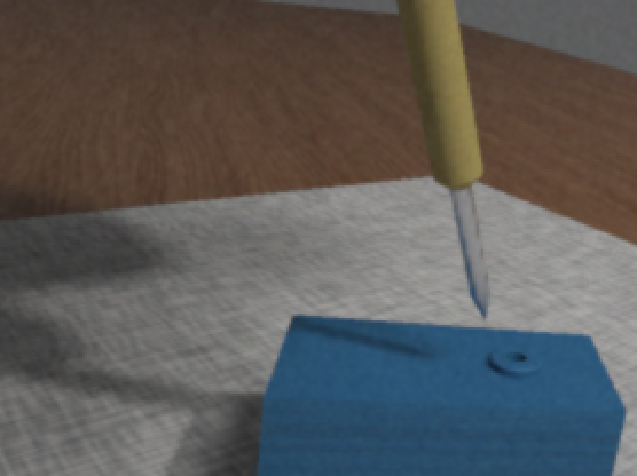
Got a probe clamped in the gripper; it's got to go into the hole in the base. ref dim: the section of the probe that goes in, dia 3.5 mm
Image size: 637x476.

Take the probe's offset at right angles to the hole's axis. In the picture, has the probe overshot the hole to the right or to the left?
It has overshot to the left.
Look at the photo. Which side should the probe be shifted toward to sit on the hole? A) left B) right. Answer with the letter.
B
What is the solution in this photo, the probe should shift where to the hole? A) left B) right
B
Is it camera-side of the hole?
Yes.
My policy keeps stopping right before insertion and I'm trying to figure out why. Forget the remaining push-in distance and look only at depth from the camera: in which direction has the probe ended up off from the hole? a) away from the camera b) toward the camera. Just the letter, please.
b
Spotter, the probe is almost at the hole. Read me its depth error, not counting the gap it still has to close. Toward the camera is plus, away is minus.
+6 mm
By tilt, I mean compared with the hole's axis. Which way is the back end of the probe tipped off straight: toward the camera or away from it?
The back end is tipped toward the camera.
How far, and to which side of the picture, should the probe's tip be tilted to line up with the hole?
16° to the left
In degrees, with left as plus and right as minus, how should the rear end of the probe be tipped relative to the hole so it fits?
-16°
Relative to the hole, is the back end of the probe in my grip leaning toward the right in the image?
No
